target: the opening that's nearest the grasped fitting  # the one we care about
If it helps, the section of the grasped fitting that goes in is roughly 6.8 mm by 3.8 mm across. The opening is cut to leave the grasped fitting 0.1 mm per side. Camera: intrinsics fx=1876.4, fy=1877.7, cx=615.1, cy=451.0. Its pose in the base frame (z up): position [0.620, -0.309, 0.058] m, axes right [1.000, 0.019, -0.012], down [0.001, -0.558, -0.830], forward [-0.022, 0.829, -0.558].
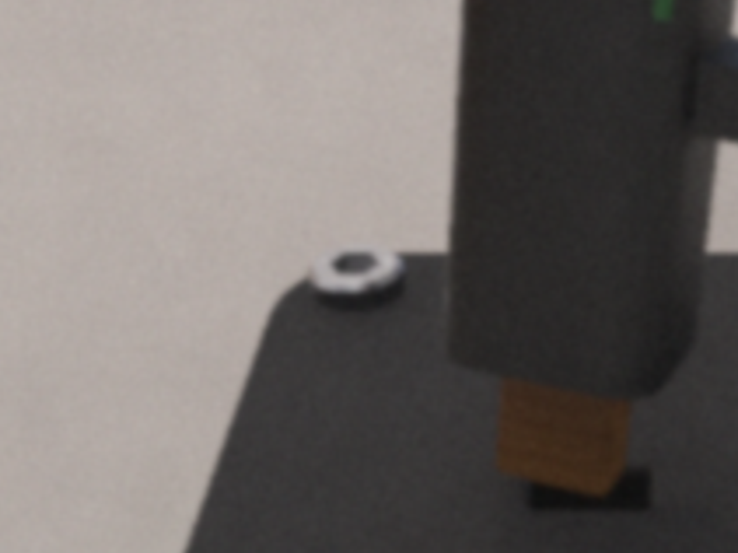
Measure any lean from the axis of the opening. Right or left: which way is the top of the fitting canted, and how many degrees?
Right, 6 degrees
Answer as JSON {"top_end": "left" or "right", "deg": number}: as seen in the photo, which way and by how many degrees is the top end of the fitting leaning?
{"top_end": "right", "deg": 6}
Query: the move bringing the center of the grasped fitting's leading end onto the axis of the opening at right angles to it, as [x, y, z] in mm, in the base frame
[1.8, -0.2, 0.0]
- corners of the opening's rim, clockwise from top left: (532, 468), (651, 468), (651, 508), (528, 507)
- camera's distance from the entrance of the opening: 10.9 cm
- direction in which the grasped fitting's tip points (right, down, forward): [-0.09, 0.89, 0.44]
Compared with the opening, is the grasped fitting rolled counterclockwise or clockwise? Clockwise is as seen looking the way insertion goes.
clockwise
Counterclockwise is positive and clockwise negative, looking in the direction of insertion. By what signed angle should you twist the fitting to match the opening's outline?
+16°
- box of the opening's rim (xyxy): [528, 468, 651, 508]
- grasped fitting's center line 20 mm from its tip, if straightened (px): (549, 154)
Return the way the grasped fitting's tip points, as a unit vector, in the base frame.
[-0.10, -0.13, -0.99]
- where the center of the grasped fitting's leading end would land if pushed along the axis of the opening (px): (560, 485)
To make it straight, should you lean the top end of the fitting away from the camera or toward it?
toward
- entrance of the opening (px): (591, 487)
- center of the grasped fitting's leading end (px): (560, 471)
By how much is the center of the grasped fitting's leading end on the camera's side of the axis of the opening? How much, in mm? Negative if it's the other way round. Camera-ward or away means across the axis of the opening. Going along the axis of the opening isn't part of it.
-0.3
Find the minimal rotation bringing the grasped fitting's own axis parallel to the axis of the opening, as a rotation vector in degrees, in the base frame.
[8, -6, 0]
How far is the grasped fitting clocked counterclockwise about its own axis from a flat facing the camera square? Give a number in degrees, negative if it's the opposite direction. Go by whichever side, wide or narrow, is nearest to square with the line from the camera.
-17
